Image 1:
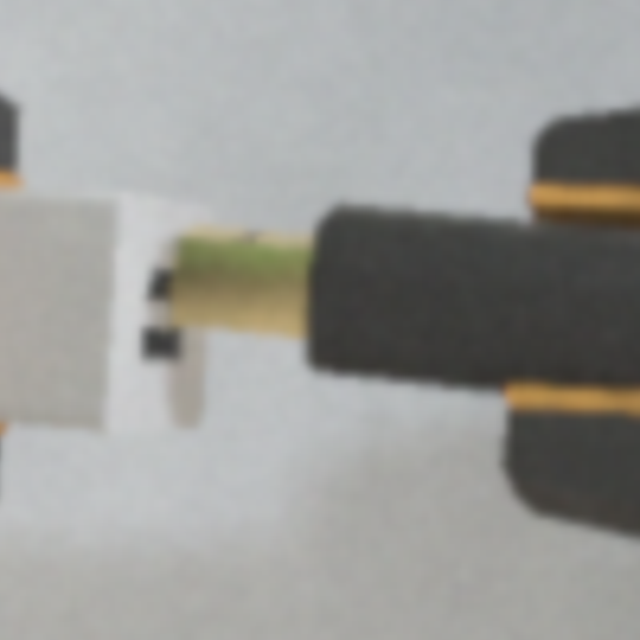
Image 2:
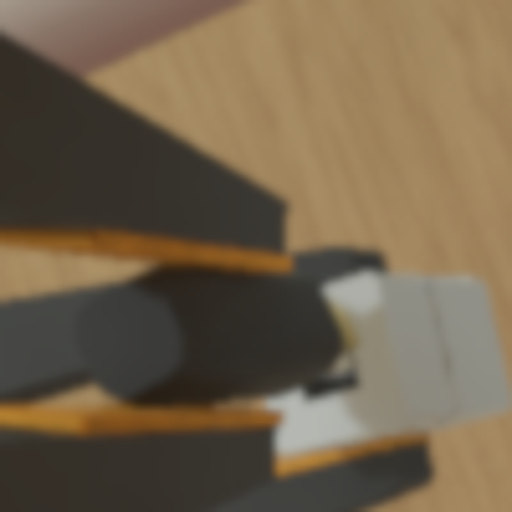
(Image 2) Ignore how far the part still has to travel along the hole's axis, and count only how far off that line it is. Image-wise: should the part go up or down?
Down
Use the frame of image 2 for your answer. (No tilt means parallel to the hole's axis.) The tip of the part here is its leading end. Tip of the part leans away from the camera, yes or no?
Yes
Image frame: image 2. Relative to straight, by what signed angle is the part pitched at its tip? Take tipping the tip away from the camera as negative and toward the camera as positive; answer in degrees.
-9.9°
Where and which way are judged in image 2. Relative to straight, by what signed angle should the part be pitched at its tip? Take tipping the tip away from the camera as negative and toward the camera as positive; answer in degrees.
+9.9°
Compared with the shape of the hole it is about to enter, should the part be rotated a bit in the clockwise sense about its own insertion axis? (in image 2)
Yes
